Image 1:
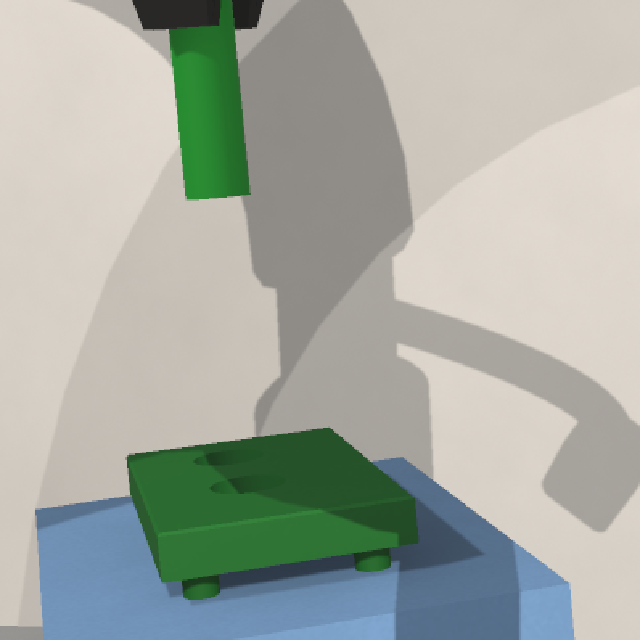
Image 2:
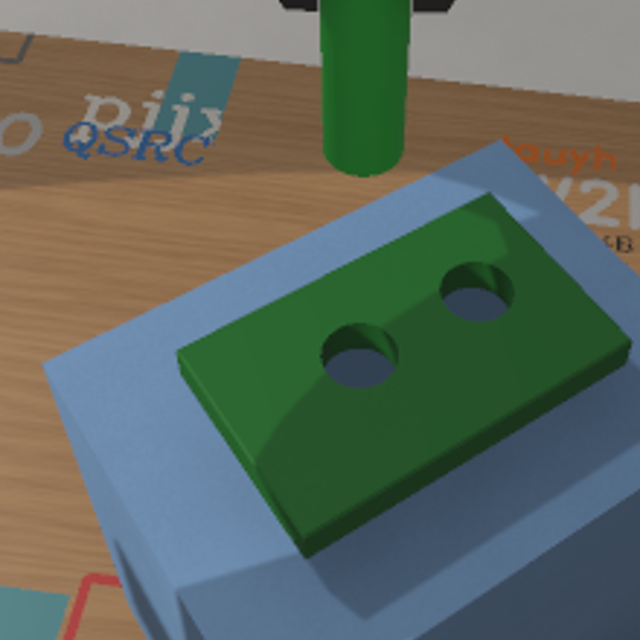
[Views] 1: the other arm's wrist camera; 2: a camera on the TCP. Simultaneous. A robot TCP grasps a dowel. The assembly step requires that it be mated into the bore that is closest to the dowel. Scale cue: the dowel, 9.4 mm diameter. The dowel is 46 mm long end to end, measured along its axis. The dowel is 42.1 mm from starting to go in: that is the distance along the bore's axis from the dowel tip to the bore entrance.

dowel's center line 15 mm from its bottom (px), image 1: (208, 93)
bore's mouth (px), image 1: (248, 484)
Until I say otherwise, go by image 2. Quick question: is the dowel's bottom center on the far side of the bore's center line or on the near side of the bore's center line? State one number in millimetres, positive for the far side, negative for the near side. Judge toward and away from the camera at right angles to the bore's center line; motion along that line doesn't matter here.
0.4
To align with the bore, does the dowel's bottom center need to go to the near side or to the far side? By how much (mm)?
0.4 mm to the near side
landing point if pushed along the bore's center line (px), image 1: (246, 483)
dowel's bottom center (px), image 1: (218, 197)
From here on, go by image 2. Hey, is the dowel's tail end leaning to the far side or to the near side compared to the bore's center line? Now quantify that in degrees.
0°
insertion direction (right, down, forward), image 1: [0.09, 0.99, 0.06]
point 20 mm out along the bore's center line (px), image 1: (234, 348)
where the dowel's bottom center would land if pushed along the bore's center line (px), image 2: (360, 352)
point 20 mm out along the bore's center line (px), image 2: (360, 268)
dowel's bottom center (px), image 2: (363, 147)
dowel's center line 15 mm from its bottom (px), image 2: (365, 48)
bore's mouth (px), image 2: (359, 354)
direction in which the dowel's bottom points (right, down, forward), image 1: [0.09, 0.99, 0.06]
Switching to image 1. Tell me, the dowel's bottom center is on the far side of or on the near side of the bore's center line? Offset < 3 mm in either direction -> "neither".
neither
